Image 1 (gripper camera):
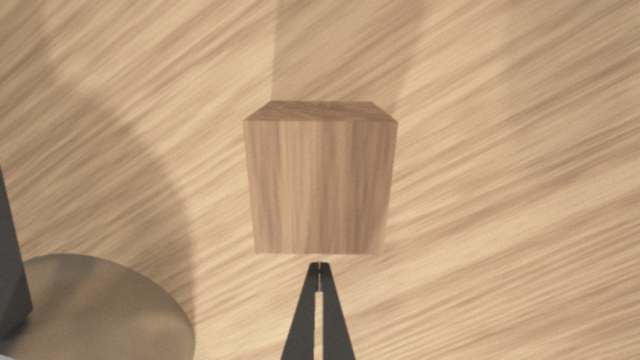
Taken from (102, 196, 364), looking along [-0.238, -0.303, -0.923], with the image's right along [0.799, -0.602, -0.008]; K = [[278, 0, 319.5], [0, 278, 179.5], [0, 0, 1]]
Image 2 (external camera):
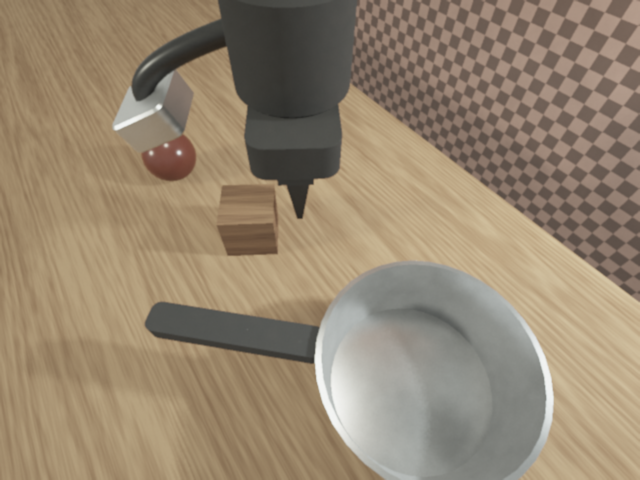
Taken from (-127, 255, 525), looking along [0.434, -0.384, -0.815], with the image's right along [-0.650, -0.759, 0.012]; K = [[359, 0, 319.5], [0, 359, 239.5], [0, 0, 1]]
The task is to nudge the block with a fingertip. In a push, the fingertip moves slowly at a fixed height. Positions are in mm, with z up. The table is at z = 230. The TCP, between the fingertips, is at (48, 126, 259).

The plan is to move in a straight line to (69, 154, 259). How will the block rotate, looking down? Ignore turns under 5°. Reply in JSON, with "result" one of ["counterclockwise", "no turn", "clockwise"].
{"result": "no turn"}
